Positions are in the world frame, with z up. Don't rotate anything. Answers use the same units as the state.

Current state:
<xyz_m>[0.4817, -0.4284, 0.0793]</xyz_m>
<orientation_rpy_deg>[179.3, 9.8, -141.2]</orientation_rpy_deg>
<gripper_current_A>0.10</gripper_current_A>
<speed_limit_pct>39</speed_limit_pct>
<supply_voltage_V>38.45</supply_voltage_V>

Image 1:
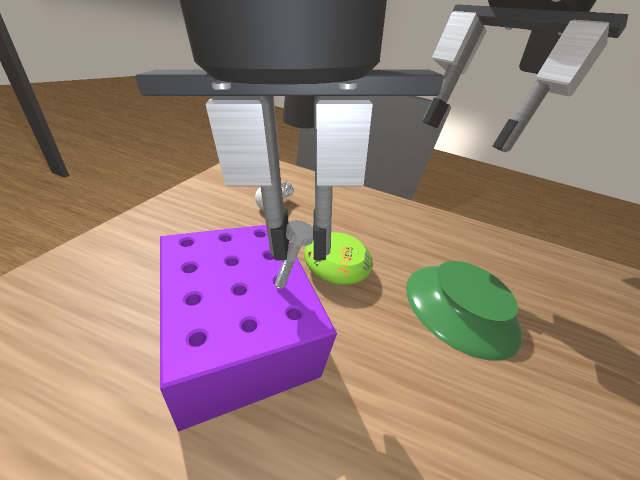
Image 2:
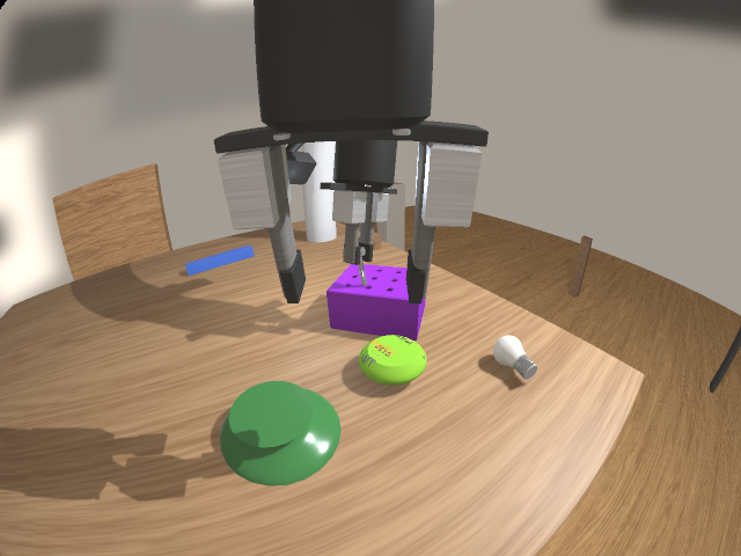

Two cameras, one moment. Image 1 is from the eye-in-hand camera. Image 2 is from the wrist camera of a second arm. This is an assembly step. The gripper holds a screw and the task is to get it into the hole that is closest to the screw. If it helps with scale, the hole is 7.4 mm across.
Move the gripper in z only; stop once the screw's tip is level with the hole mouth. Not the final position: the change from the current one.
[0.0000, 0.0000, -0.0021]

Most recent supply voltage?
38.45 V
